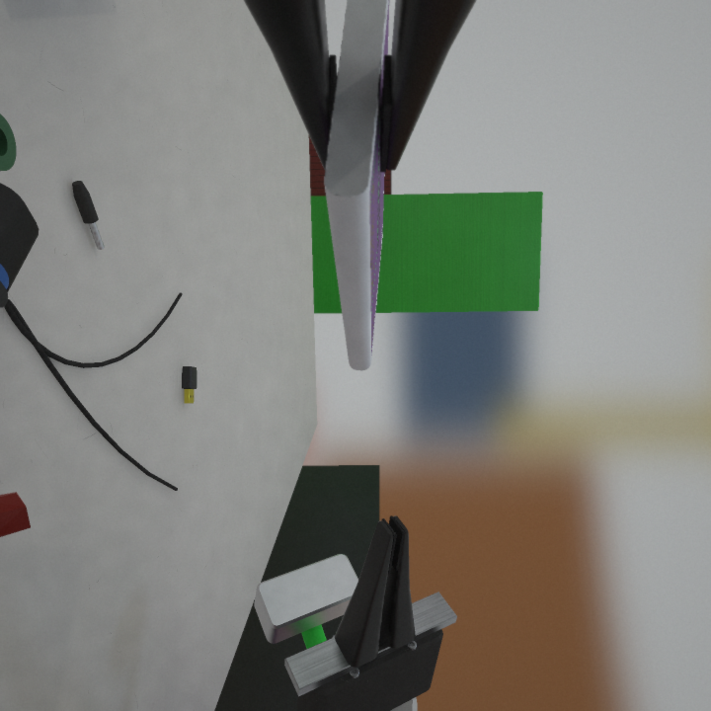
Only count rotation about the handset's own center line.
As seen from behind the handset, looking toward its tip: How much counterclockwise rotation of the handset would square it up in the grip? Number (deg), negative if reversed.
5
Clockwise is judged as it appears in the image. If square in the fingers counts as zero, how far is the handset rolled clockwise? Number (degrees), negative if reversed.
5
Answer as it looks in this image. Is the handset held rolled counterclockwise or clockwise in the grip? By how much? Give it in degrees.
clockwise, 5°
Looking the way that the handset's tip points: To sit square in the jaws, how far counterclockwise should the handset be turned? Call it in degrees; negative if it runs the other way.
5
